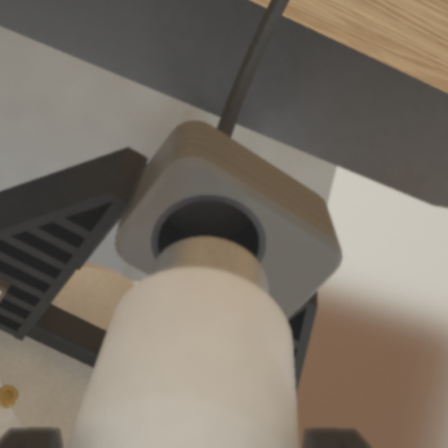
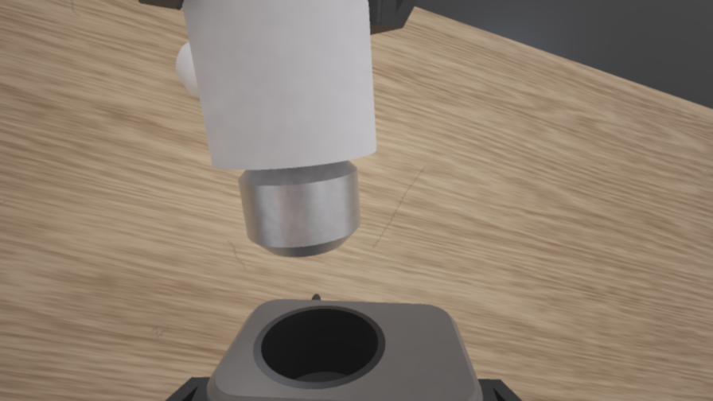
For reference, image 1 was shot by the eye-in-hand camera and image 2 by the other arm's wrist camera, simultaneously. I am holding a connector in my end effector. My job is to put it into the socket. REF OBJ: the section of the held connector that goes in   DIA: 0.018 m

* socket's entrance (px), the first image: [208, 244]
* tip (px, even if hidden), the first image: [209, 276]
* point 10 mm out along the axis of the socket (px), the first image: [207, 280]
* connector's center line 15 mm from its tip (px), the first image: [199, 348]
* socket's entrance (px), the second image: [320, 340]
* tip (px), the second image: [307, 241]
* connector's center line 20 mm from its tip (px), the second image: [292, 114]
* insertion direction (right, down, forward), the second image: [-0.02, 0.96, 0.26]
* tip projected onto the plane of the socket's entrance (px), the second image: [309, 323]
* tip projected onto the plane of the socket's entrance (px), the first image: [210, 220]
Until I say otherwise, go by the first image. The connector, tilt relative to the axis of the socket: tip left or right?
right
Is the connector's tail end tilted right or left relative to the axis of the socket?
left
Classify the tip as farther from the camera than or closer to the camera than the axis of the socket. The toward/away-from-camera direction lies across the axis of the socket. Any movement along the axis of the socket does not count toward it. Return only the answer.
closer
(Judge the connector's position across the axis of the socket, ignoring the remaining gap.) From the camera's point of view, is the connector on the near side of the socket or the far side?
The near side.
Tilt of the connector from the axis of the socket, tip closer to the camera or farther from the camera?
farther
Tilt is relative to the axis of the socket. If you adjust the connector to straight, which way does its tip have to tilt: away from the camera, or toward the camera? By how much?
Toward the camera, 1.8 degrees
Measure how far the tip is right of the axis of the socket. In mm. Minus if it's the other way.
0.3
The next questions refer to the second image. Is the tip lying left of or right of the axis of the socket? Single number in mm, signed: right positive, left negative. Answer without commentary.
-1.8
